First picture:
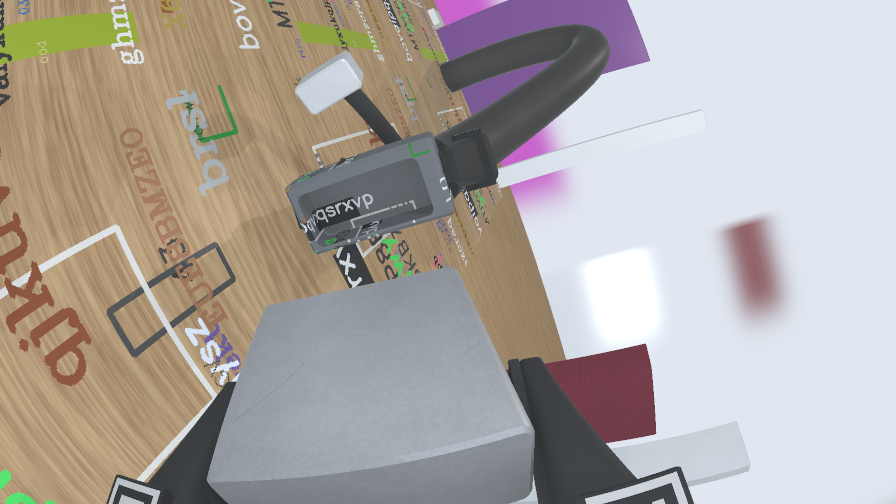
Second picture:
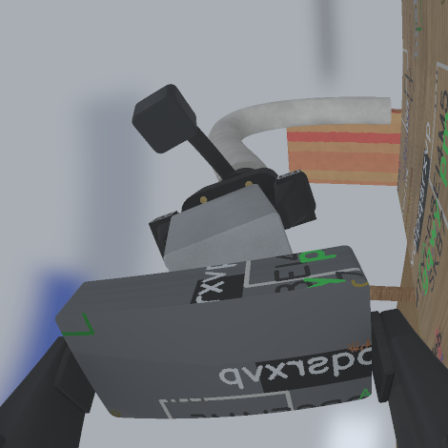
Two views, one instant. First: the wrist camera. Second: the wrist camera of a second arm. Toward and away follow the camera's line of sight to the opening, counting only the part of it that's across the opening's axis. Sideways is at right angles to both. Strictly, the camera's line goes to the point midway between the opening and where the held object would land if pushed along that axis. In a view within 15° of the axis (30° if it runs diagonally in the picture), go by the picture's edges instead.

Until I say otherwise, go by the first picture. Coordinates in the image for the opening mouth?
x=363, y=204
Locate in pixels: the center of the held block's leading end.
x=367, y=323
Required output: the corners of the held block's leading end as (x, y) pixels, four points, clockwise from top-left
x=265, y=307, x=454, y=266, x=464, y=334, x=294, y=369
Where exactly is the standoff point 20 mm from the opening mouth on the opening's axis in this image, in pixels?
x=353, y=222
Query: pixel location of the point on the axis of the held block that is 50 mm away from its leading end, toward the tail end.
x=373, y=464
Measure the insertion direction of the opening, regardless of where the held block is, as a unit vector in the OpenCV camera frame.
[-0.01, -0.47, 0.89]
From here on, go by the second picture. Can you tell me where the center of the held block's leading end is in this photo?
x=229, y=258
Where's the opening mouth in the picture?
x=229, y=325
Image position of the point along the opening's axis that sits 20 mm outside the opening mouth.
x=235, y=288
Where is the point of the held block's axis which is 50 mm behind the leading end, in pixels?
x=221, y=223
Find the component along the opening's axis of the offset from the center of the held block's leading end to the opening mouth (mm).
71.4 mm
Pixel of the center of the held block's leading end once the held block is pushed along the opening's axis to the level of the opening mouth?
x=207, y=365
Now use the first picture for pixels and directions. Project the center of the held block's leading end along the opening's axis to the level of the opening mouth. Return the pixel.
x=394, y=226
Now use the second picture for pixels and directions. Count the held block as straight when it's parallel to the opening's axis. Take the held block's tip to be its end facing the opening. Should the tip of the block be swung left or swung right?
It should be swung left.
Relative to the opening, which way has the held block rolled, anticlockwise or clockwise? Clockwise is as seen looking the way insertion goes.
clockwise
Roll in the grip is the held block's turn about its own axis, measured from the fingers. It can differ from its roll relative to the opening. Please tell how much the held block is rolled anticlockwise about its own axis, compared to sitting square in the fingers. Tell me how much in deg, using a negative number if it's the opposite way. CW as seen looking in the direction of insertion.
0
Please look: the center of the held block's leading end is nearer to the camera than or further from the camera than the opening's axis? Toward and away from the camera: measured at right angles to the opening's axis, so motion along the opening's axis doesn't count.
further
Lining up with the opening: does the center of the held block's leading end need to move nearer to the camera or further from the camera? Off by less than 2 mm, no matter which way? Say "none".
nearer
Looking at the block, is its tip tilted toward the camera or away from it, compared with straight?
toward
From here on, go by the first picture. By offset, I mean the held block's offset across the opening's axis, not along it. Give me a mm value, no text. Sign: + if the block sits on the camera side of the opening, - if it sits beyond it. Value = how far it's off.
-3.7
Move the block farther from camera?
No
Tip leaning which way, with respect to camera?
Away from the camera.
